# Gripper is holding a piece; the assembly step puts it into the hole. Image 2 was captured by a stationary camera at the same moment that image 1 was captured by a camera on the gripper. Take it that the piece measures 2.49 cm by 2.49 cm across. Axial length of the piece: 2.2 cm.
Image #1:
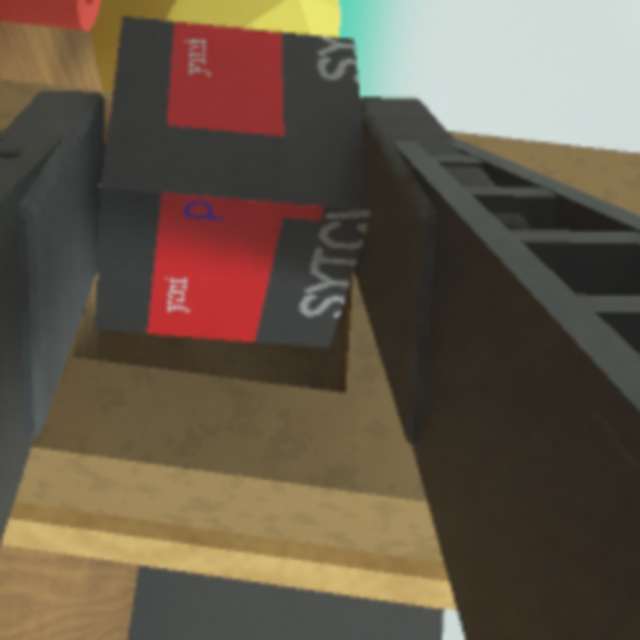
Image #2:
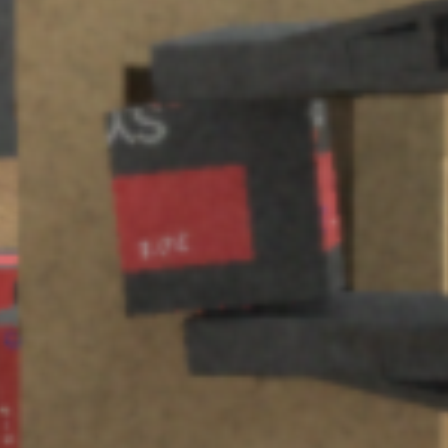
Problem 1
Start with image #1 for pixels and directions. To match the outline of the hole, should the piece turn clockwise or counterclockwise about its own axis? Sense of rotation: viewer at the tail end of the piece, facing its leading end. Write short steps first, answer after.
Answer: Across its leading end, its midline runs from [105, 239] to [323, 257]
Matched to the hole, that would run from [107, 229] to [323, 267]
So it's rolled about 7° counterclockwise
So: clockwise
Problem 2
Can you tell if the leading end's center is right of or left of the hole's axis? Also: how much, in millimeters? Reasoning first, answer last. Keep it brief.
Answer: Leading end at [215, 248], hole at [225, 270]
Gap along the axis ≈ 3.7 mm
Pushed straight in, it lands at [214, 269]
Its miss has a component of 11.6 px left
Scale that way ≈ 8.62 px/mm
Offset = 11.6 / 8.62 = 1.3 mm
So: 1.3 mm left
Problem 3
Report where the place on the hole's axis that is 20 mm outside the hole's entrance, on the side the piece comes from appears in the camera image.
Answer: [233, 145]
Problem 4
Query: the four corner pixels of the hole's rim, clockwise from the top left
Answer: [124, 166], [358, 194], [345, 393], [72, 357]
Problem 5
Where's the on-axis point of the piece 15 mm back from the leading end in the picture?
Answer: [230, 155]
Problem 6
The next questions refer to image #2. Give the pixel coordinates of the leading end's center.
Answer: [236, 196]
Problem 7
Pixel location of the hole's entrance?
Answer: [238, 182]
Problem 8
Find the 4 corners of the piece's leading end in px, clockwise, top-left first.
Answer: [128, 108], [324, 87], [344, 285], [149, 304]
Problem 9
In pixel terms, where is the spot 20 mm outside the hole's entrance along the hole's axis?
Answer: [221, 201]
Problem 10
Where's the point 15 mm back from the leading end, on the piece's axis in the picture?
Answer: [223, 202]
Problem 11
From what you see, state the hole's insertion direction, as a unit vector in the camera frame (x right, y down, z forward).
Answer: [0.09, -0.18, 0.98]
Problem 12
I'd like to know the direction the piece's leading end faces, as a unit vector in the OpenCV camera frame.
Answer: [0.09, -0.11, 0.99]
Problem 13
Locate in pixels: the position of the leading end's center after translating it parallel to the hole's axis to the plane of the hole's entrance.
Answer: [239, 193]
